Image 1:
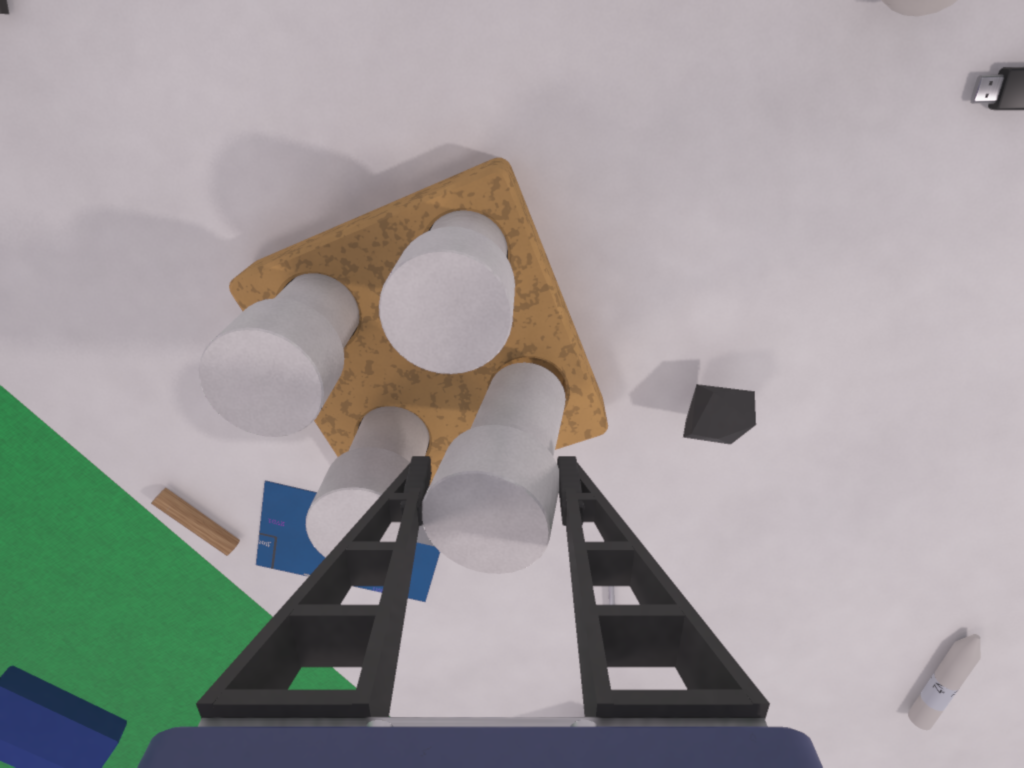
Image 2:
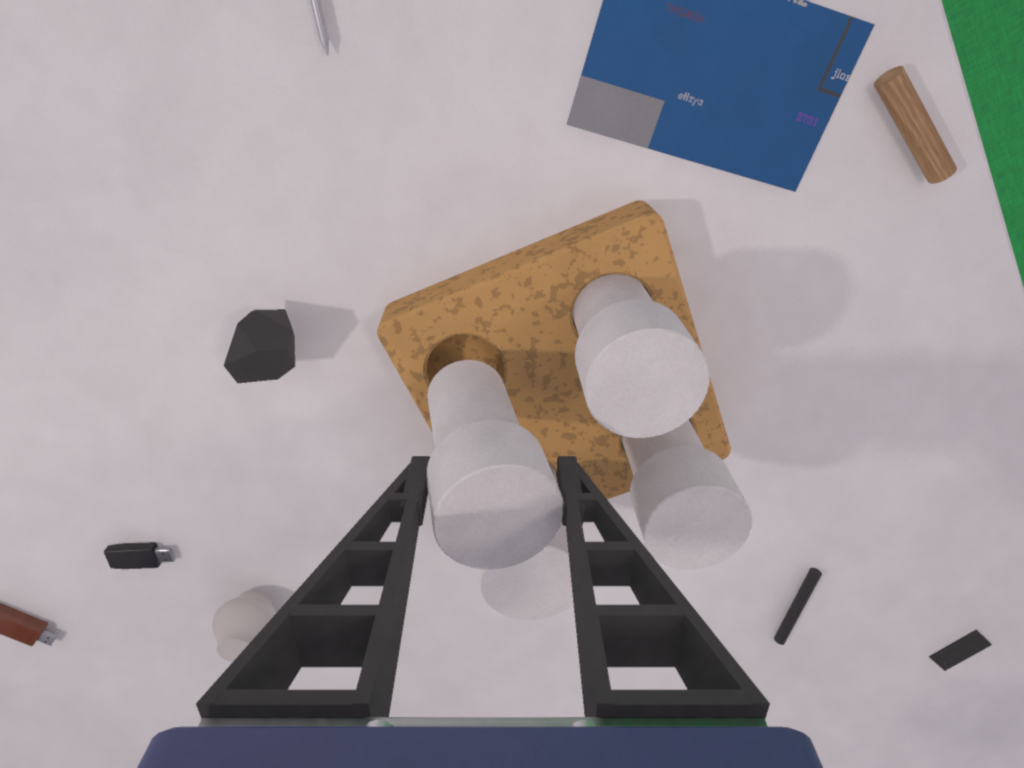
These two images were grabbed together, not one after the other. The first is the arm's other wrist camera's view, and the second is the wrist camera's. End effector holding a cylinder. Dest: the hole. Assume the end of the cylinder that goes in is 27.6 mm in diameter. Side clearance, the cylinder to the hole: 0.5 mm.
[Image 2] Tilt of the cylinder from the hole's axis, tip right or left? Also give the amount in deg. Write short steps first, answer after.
Tip at (465, 392)
50 mm back along its center line: (487, 474)
If it were straight, that would be at (461, 477)
The difference has a component of 26.3 px right
At about 3.45 px/mm, that's 26.3 / 3.45 = 7.6 mm
Its back end leans asin(7.6 / 50) = 9° that way, so its tip points left
Final answer: 9 degrees left

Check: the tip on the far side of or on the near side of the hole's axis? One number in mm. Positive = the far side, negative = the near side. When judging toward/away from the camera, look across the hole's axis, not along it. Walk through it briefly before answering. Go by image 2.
Image 2: tip at (465, 392), hole at (465, 371)
Image 1: tip at (527, 394), hole at (528, 392)
Let g be the gap along the axis, d the offset away from image 2's camera, and s the offset to the right in image 2
s ≈ 0.6 mm
In image 2 it looks 7.4 mm out along the axis: 0.46 g + 0.89 d = 7.4
In image 1 it looks 0.5 mm out along the axis: 0.49 g - 0.87 d - 0.07 s = 0.5
Solving: g = 8.3 mm, d = 4.0 mm
Final answer: 4.0

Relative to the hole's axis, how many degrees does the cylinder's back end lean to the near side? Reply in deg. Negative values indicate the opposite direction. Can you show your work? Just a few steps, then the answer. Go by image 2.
Tip at (465, 392)
50 mm back along its center line: (487, 474)
If it were straight, that would be at (461, 477)
The difference has a component of 2.5 px to the near side
At about 2.79 px/mm, that's 2.5 / 2.79 = 0.9 mm
Its back end leans asin(0.9 / 50) = 1° that way, so its tip points to the far side
Final answer: 1
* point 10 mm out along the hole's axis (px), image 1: (528, 406)
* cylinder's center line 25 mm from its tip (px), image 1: (515, 432)
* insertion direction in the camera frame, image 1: [0.03, -0.48, 0.88]
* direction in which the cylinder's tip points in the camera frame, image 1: [0.19, -0.47, 0.86]
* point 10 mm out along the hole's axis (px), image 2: (464, 384)
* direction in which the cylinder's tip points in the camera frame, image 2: [-0.19, -0.46, 0.87]
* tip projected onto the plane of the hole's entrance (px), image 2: (466, 381)
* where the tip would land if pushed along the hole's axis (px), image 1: (527, 383)
